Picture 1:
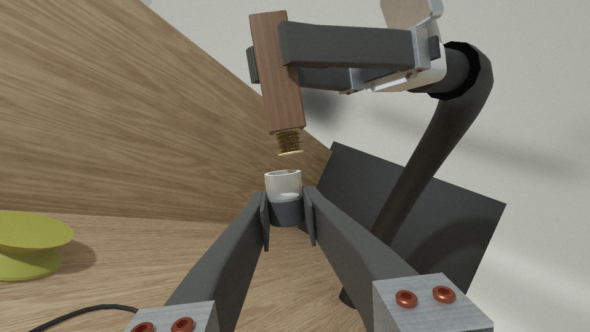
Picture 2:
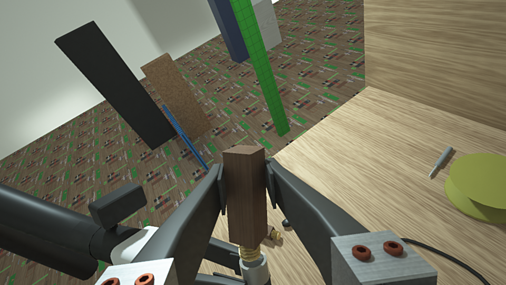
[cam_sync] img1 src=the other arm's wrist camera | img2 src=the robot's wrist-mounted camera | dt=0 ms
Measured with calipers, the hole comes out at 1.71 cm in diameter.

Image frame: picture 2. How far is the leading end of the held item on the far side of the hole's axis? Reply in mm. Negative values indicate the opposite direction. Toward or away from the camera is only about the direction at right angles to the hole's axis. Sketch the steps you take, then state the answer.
Picture 2: leading end at [249, 254], hole at [252, 259]
Picture 1: leading end at [291, 154], hole at [282, 172]
Let g be the gap along the axis, d the offset away from picture 2's camera, and s the offset to the right in picture 2
s ≈ -1.5 mm
In picture 2 it looks 3.5 mm out along the axis: 0.78 g + 0.62 d = 3.5
In picture 1 it looks 10.4 mm out along the axis: 0.99 g - 0.08 d + 0.11 s = 10.4
Solving: g = 10.1 mm, d = -7.1 mm
Answer: -7.1
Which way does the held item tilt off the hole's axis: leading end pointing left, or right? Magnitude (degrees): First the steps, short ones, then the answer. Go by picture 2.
Leading end at [249, 254]
50 mm back along its center line: [246, 190]
If it were straight, that would be at [237, 191]
The difference has a component of 8.6 px right
At about 1.47 px/mm, that's 8.6 / 1.47 = 5.9 mm
Its rear end leans asin(5.9 / 50) = 7° that way, so its leading end points left
Answer: Left, 7 degrees
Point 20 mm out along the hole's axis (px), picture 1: [278, 138]
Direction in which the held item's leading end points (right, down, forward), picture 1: [0.17, 0.98, 0.03]
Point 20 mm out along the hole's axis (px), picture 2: [248, 236]
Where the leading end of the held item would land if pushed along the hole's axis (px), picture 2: [252, 266]
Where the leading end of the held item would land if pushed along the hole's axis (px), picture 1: [292, 170]
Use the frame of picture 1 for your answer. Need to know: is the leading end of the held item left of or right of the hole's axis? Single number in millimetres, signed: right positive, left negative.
6.3
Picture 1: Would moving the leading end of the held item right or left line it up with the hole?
Left
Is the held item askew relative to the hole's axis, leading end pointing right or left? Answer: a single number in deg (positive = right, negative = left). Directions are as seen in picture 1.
4
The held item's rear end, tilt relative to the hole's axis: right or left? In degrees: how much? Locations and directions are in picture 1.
Left, 4 degrees
